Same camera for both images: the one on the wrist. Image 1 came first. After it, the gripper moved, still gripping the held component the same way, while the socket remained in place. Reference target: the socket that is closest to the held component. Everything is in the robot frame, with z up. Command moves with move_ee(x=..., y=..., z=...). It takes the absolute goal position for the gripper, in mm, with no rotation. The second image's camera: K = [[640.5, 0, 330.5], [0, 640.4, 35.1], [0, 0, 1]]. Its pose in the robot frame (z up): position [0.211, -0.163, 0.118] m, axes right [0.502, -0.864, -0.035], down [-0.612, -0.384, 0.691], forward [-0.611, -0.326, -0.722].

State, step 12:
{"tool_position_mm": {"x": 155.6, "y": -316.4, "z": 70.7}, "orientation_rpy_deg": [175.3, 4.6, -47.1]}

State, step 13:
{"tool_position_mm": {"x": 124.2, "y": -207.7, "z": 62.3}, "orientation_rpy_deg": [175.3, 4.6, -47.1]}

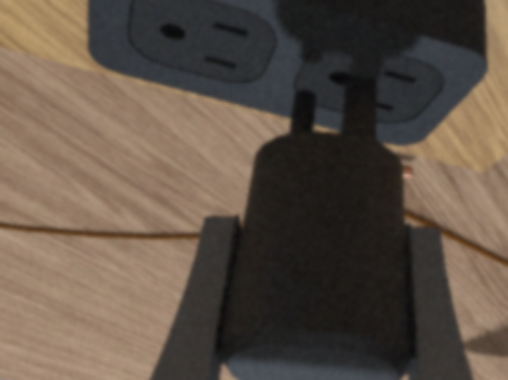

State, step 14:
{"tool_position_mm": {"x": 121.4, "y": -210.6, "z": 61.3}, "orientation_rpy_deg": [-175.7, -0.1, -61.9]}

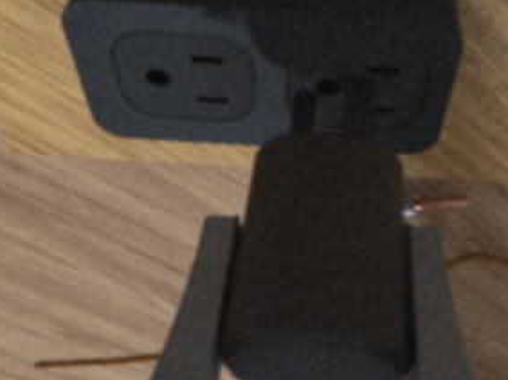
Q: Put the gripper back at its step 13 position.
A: move_ee(x=124.2, y=-207.7, z=62.3)
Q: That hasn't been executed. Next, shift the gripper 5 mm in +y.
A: move_ee(x=121.4, y=-205.6, z=61.3)
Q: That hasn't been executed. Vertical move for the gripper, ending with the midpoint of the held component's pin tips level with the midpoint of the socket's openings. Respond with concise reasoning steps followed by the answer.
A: Now at {"x": 121.4, "y": -210.6, "z": 61.3}
Move by {"x": 0.0, "y": 0.0, "z": -5.0}
x: 121.4 + 0.0 = 121.4
y: -210.6 + 0.0 = -210.6
z: 61.3 - 5.0 = 56.3
Final answer: move_ee(x=121.4, y=-210.6, z=56.3)
